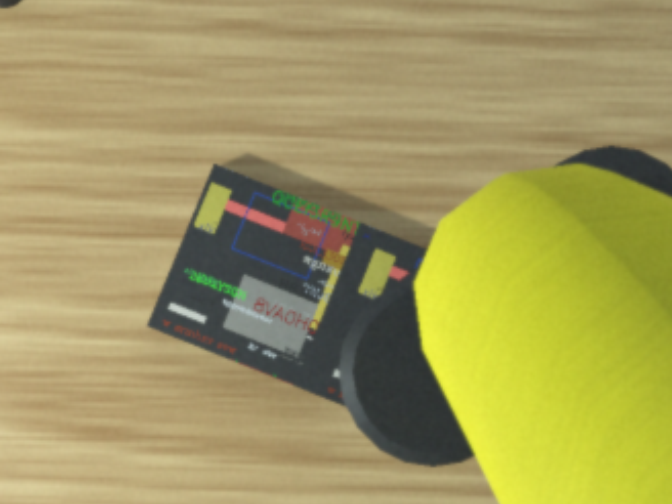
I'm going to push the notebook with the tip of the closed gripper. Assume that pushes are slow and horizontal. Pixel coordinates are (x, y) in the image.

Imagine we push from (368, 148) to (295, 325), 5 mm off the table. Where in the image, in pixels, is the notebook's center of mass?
(308, 296)

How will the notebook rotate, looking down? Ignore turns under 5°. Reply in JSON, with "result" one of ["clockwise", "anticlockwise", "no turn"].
{"result": "no turn"}
